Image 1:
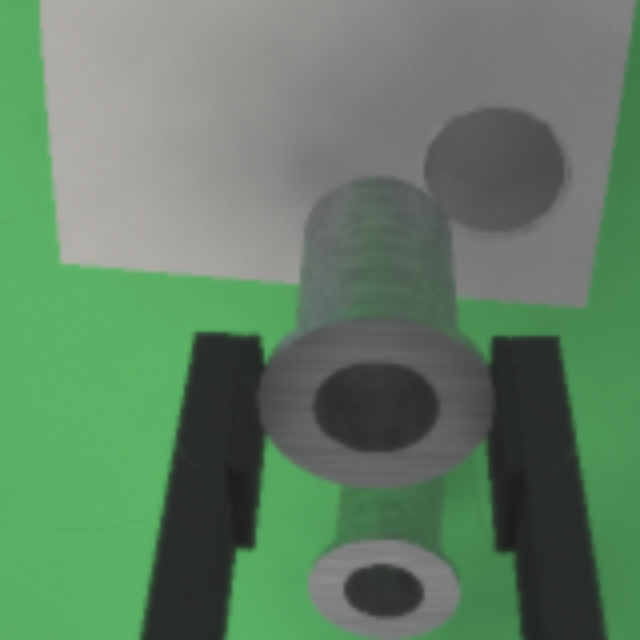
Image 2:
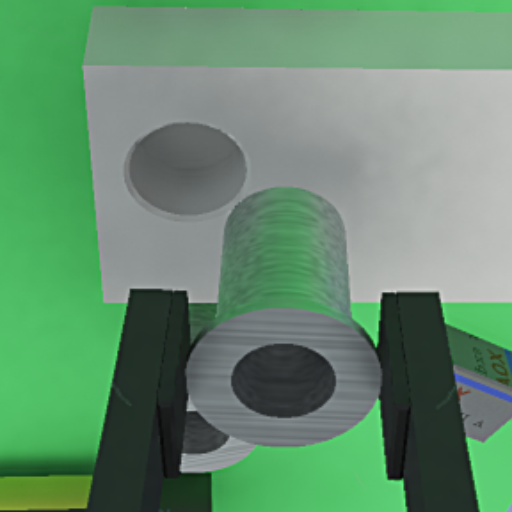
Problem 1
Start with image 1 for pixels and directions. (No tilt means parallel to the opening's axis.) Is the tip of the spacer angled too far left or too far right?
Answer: Too far left
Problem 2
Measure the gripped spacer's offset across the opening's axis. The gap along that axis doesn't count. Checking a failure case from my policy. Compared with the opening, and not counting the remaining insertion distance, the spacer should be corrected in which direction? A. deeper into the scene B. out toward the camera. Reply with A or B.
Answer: B
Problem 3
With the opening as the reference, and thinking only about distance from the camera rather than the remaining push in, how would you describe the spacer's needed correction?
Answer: Closer to the camera
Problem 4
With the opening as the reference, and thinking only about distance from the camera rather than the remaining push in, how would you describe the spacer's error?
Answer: Further from the camera than the target
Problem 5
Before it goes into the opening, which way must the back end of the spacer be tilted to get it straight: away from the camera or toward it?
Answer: The back end must be tilted 4° toward the camera.
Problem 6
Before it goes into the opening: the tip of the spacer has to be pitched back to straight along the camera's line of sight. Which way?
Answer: Away from the lens
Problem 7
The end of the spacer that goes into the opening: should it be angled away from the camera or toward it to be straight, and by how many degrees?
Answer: Away from the camera, 4°
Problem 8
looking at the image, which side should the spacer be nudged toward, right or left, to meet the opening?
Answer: right
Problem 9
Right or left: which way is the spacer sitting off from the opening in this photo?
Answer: left
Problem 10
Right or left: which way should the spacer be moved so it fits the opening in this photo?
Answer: right
